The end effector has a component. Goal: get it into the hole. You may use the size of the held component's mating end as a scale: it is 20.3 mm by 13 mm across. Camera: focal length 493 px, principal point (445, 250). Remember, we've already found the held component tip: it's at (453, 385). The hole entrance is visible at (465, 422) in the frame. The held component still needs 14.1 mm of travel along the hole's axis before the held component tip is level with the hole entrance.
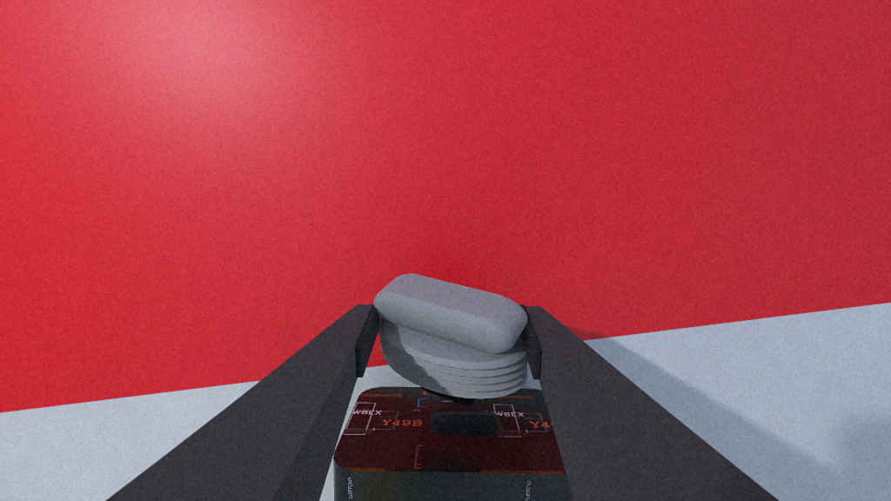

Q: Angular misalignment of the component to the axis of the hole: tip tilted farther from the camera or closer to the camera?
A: farther
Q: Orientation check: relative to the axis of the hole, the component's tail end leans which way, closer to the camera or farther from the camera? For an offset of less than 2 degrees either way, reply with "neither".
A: closer
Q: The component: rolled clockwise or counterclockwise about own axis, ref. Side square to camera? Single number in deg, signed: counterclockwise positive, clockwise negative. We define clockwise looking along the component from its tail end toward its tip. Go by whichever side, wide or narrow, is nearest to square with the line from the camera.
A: -31
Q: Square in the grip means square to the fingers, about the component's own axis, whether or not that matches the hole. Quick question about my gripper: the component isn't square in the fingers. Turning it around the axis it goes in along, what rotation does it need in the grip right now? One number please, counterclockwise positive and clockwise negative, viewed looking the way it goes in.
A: 28°
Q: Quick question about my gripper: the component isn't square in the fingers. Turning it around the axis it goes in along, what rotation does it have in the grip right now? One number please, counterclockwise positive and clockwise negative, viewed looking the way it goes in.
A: -28°
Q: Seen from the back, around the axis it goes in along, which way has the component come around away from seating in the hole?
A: Clockwise
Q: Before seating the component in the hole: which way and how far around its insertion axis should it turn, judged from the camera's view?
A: counterclockwise 29°
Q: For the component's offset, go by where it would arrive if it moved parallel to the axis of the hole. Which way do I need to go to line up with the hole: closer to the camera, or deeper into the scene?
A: Deeper into the scene.
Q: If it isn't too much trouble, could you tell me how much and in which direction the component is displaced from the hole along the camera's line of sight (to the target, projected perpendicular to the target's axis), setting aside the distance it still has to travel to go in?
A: 1.8 mm toward the camera
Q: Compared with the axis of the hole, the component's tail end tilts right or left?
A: left
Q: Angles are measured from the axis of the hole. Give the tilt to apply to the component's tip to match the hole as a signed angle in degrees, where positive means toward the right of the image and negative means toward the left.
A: -3°
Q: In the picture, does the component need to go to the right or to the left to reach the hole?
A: It needs to go to the right.
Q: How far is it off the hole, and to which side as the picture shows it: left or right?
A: 4.4 mm to the left
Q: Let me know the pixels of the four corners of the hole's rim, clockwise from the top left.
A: (433, 412), (496, 412), (500, 434), (431, 433)
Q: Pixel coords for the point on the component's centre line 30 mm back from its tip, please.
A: (447, 314)
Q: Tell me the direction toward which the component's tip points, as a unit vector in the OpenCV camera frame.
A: [0.06, 0.87, 0.48]
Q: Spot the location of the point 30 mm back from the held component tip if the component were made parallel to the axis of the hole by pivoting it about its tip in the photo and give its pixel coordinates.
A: (454, 300)
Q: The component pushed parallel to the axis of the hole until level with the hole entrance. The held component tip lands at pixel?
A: (452, 425)
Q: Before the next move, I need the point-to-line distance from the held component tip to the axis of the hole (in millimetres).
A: 4.8 mm
